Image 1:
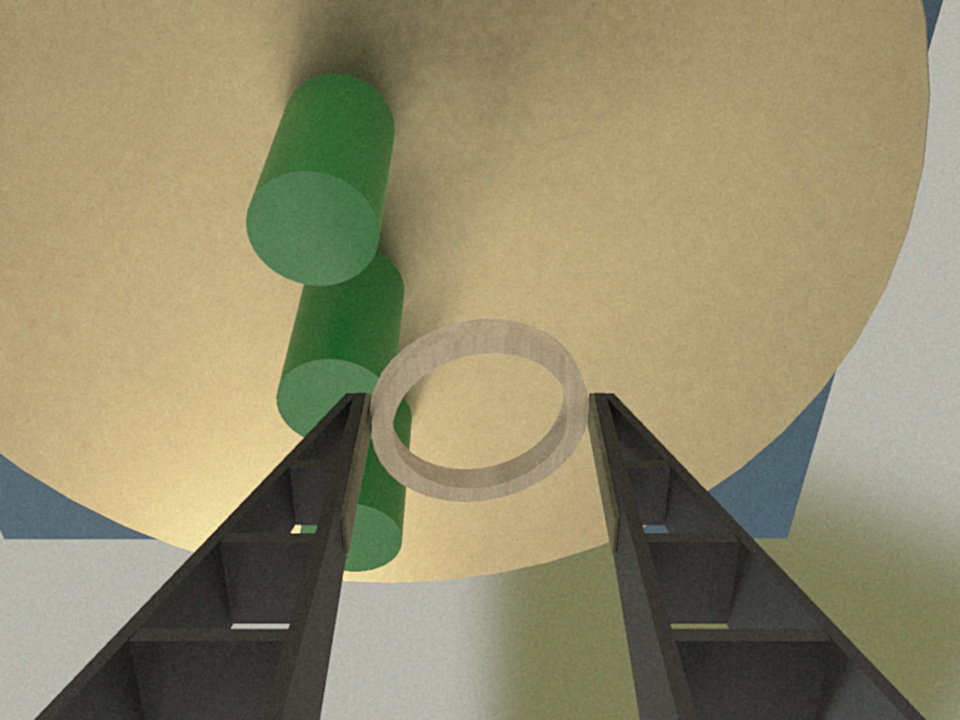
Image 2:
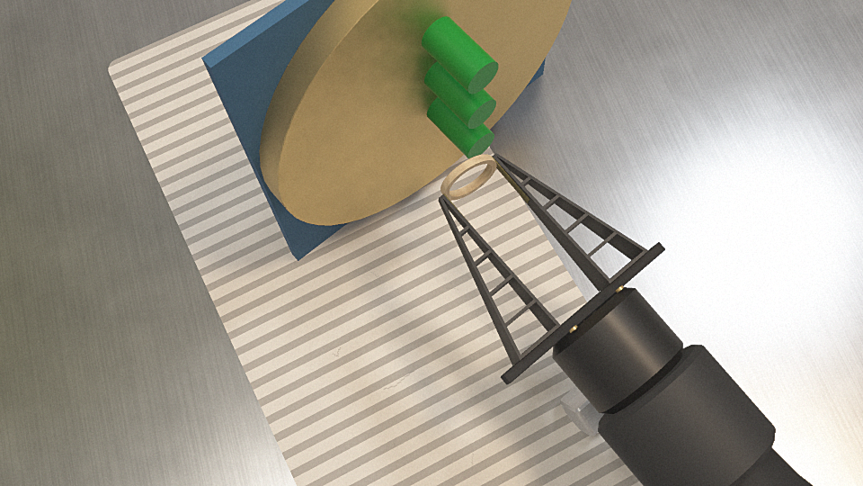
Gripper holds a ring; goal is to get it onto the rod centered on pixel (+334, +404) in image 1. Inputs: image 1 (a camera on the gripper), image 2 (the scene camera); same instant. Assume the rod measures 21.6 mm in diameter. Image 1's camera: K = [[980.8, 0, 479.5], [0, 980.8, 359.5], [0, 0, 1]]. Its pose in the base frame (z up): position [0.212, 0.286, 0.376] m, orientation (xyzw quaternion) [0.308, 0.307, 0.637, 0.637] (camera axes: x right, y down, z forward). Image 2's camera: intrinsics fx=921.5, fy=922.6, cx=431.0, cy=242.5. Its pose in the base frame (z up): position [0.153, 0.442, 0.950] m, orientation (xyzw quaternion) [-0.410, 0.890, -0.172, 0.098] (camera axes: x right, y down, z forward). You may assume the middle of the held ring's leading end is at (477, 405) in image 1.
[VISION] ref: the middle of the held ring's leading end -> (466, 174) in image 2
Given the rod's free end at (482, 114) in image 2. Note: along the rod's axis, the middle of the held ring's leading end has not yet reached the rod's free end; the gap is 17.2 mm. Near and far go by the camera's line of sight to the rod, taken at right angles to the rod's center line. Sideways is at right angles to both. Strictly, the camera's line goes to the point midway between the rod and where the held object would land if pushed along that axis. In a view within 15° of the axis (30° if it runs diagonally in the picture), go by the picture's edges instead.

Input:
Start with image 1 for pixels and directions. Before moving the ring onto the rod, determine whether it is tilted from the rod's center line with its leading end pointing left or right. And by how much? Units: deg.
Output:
9° left
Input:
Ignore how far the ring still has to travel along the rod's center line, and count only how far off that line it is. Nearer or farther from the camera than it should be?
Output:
nearer
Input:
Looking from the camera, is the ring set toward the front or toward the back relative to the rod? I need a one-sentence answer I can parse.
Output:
It is set toward the front.
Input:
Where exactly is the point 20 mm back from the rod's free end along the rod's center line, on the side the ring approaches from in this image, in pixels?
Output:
(320, 481)
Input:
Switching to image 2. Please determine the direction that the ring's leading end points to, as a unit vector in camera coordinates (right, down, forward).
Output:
[-0.52, -0.78, 0.34]
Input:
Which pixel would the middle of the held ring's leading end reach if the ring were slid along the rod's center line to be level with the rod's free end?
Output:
(446, 154)
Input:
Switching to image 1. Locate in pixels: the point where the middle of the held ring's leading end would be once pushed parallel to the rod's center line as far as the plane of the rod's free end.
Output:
(477, 341)
